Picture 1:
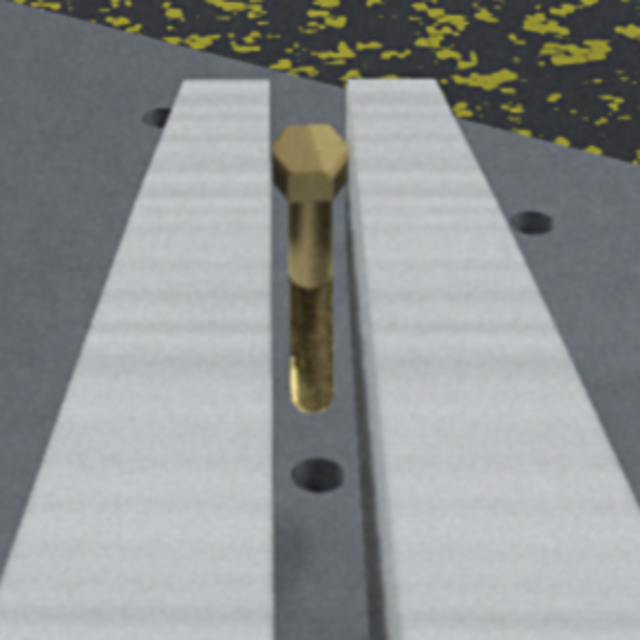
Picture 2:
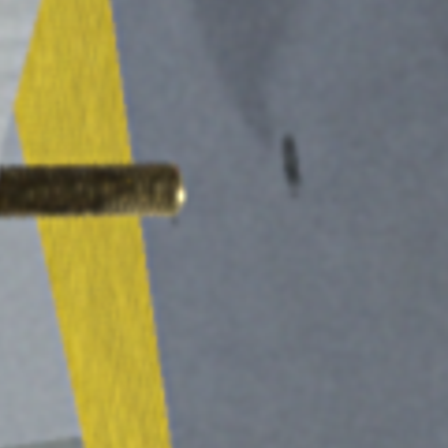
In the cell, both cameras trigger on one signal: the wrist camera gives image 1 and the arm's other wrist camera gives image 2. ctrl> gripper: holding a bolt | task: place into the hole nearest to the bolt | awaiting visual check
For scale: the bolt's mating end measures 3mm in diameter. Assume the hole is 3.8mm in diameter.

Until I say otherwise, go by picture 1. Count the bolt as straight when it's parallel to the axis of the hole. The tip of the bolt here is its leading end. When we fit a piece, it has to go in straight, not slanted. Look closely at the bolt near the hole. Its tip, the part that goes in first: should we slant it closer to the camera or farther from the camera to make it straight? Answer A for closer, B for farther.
A
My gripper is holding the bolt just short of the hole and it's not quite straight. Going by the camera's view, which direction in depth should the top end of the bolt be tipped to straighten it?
Away from the camera
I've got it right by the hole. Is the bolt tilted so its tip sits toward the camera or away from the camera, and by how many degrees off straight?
Tip away from the camera, 13.8°
